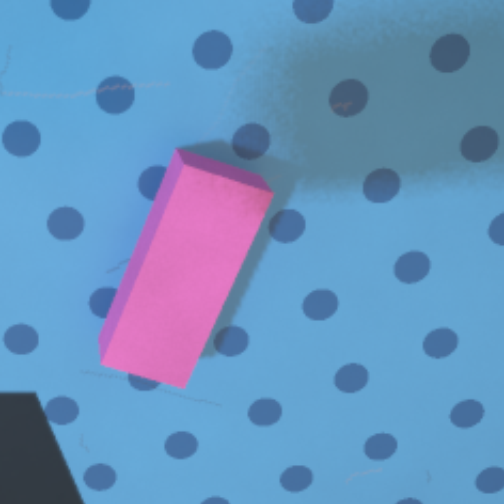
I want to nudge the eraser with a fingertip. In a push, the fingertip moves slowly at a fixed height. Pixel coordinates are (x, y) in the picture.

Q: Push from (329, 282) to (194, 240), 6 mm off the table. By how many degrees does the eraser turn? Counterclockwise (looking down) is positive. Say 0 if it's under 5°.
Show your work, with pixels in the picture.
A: In the picture, it goes mostly left.
The center of mass is at (180, 270).
The push's line passes above the center of mass.
Pushing left, above the center of mass, turns it counterclockwise.
Answer: 20
